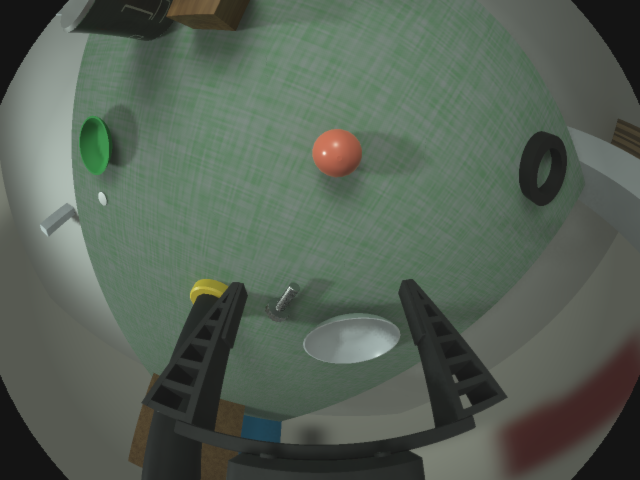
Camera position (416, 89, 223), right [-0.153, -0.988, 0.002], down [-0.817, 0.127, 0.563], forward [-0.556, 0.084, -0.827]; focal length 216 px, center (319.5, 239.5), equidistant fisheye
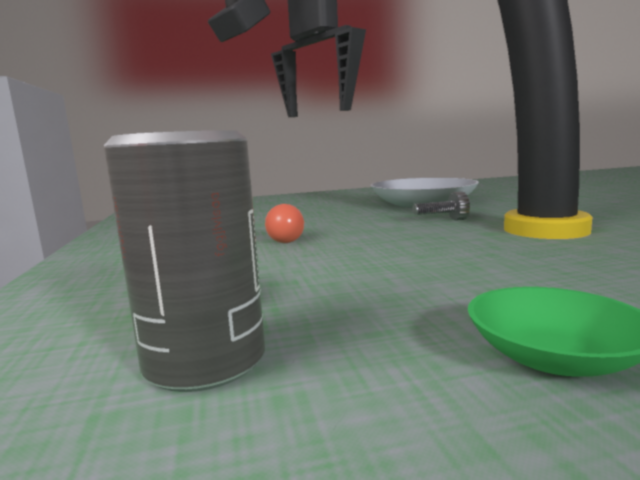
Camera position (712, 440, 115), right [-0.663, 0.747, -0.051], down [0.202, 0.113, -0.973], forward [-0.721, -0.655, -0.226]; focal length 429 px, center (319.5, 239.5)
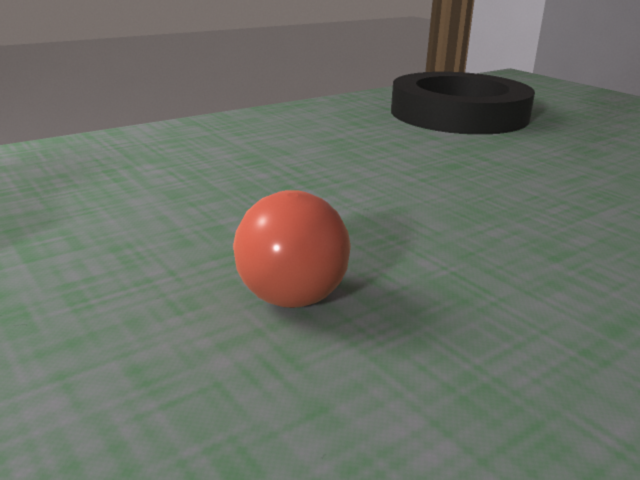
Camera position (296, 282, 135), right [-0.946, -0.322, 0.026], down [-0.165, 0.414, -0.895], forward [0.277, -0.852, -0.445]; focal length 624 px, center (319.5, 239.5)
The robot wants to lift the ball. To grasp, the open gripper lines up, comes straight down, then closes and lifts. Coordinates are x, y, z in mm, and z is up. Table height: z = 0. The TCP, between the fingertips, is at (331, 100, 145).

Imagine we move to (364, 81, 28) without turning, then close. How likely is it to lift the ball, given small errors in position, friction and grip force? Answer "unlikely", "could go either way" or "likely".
could go either way

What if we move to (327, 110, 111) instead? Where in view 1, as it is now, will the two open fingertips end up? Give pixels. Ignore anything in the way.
(247, 258) and (371, 256)

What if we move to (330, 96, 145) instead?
(252, 290) and (405, 287)

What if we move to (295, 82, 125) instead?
(294, 301) and (410, 296)

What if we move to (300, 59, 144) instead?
(327, 316) and (448, 305)
